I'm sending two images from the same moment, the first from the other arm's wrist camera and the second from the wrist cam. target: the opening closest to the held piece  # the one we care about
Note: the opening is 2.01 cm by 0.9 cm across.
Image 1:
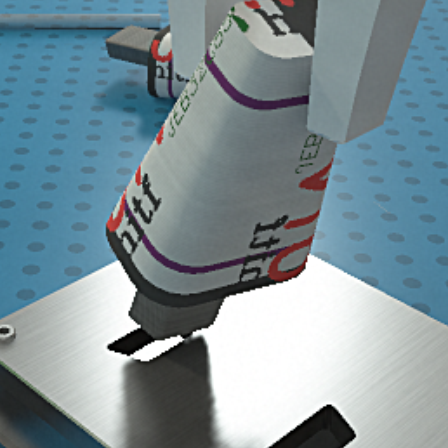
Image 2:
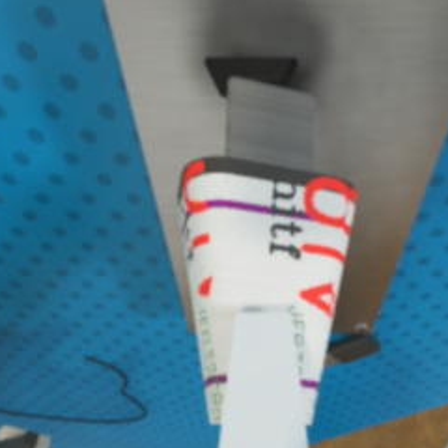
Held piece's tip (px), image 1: (176, 319)
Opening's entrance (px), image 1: (156, 336)
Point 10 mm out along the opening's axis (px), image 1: (157, 296)
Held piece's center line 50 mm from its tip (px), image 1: (252, 134)
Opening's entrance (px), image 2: (251, 78)
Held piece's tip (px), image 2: (268, 98)
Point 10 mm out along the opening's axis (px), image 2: (250, 108)
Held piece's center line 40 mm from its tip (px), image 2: (263, 274)
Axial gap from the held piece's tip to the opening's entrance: 3.7 mm
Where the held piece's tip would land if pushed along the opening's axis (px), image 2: (268, 87)
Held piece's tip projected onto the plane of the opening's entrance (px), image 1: (175, 333)
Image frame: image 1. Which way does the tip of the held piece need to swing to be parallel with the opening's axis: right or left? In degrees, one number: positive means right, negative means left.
+12.2
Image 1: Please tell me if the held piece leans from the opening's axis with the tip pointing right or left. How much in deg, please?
Left, 12.2°
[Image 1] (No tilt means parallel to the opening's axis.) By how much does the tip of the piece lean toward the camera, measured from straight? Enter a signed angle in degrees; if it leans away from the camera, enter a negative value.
-13.9°
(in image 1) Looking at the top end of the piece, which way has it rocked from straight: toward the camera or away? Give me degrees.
Toward the camera, 13.9°
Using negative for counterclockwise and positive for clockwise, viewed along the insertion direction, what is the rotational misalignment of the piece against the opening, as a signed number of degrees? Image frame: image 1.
+15.3°
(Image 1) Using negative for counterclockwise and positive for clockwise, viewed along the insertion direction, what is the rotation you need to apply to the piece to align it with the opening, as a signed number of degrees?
-15.3°
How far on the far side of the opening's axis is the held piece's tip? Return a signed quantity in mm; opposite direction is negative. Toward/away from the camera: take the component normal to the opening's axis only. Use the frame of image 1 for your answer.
+1.3
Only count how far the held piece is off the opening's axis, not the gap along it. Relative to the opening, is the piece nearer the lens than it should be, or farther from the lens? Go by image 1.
Farther
